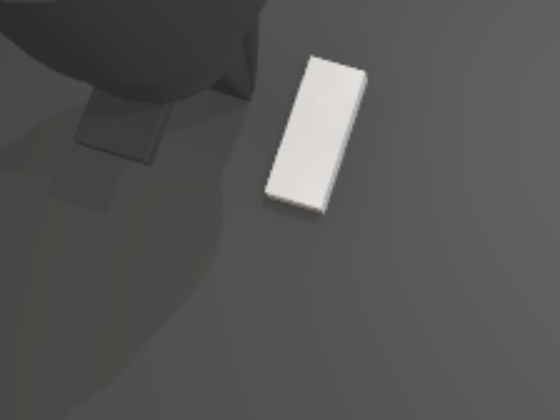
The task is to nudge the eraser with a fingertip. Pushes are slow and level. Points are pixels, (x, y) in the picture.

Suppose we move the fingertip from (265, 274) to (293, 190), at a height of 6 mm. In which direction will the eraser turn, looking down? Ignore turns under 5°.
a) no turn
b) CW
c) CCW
a
